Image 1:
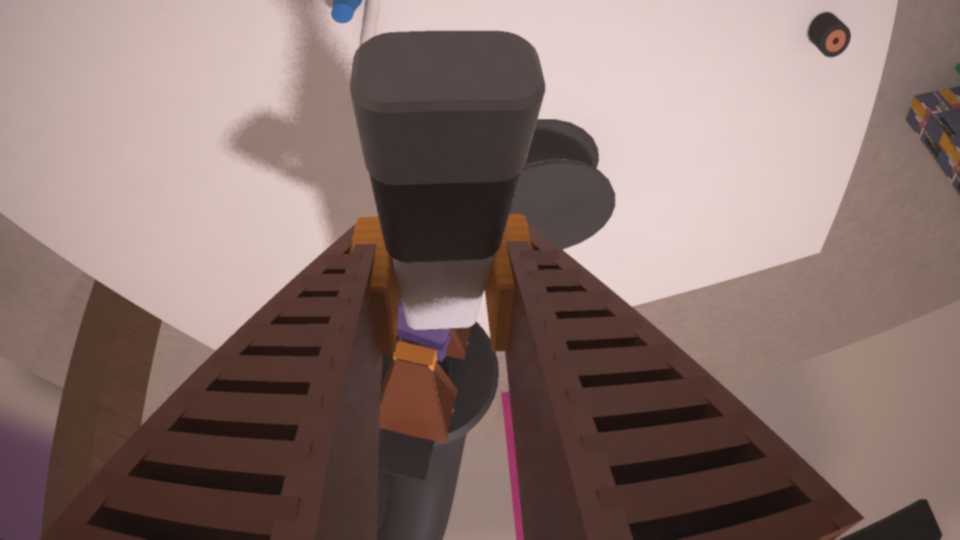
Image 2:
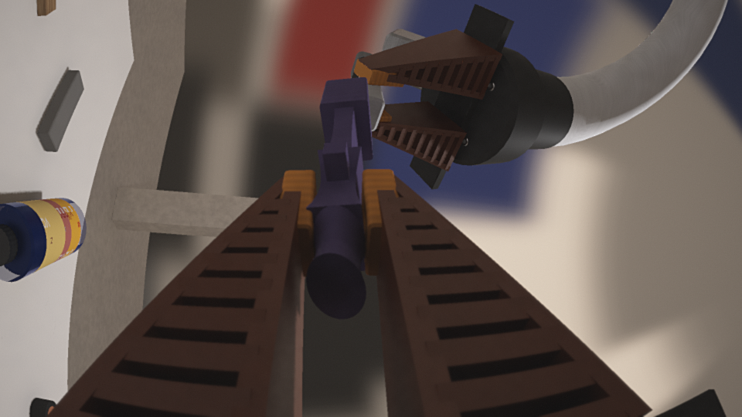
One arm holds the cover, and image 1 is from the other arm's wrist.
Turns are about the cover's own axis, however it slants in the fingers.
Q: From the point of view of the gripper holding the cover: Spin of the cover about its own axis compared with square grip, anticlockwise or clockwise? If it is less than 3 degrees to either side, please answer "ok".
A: Anticlockwise
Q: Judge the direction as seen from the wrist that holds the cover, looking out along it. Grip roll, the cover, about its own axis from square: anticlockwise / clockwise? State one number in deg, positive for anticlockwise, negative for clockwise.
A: 7
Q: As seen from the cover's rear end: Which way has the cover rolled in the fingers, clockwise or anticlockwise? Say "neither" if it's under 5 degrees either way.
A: Anticlockwise
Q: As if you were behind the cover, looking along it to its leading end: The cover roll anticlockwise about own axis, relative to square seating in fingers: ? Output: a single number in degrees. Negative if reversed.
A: 7
